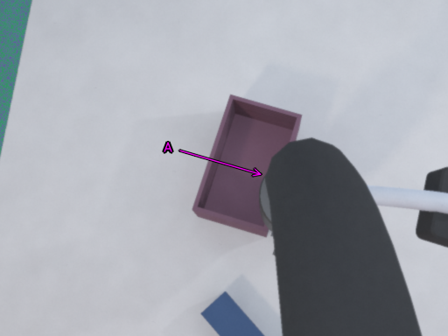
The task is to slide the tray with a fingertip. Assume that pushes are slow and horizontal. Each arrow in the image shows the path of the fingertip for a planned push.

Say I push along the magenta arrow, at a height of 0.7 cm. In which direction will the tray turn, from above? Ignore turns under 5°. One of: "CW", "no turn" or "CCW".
no turn
